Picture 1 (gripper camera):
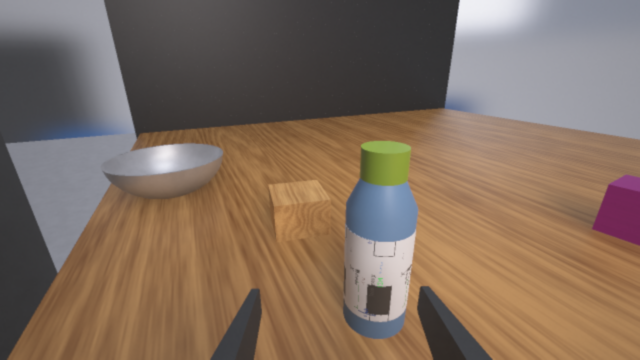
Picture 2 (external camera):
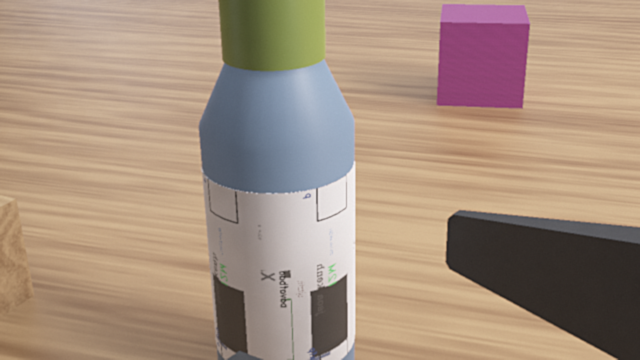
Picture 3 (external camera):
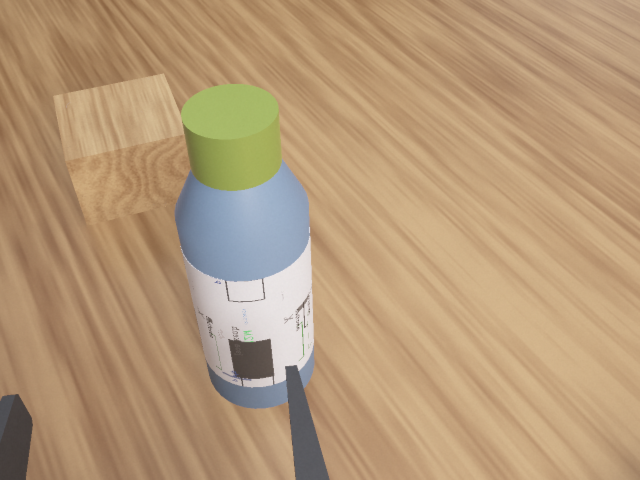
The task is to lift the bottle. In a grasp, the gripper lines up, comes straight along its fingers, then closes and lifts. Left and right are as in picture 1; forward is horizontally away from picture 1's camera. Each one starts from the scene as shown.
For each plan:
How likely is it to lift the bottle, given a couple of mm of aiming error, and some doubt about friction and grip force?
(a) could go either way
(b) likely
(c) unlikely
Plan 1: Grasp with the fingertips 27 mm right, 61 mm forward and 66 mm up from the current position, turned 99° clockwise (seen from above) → a
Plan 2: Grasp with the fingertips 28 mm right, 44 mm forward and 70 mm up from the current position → c
